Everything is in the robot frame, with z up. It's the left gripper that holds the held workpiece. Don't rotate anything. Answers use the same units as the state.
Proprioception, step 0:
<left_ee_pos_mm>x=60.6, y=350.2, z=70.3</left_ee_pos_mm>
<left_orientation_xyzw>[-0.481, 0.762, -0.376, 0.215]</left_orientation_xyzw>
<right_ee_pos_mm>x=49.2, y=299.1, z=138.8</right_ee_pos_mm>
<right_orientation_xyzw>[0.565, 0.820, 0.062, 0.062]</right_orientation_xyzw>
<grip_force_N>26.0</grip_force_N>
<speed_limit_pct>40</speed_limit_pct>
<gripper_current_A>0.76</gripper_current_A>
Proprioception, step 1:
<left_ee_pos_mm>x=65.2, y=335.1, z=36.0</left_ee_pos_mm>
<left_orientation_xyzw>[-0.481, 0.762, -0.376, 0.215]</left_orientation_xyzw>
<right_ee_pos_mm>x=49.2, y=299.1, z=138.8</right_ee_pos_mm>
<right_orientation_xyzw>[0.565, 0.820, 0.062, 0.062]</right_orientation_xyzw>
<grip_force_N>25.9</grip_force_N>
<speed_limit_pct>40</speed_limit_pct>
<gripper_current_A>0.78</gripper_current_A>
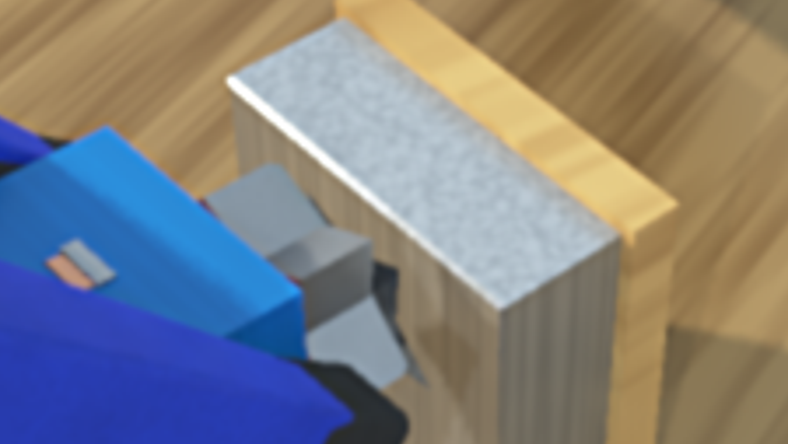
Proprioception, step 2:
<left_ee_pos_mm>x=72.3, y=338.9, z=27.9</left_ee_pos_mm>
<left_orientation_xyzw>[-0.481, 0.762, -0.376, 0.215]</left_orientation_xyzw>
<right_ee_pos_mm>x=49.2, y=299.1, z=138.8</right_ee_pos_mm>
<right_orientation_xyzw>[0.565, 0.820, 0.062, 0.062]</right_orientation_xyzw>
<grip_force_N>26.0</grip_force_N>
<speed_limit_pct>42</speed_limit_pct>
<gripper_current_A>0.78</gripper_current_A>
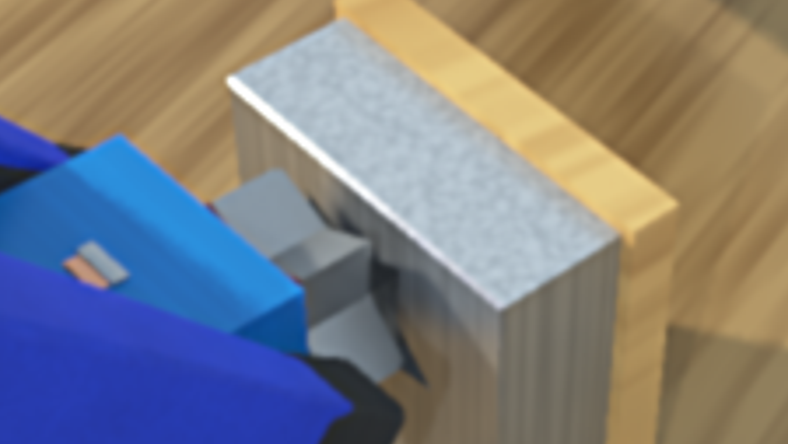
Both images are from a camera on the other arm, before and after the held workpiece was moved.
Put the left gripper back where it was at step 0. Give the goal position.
x=60.6, y=350.2, z=70.3
